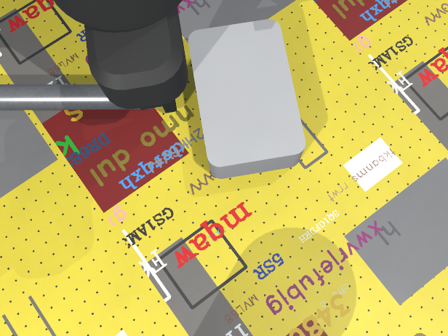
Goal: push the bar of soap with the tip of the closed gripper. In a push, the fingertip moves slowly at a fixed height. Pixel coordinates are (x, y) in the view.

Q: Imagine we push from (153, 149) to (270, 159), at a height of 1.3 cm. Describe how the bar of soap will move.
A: It slides, and turns counterclockwise by about 35° (seen from above).
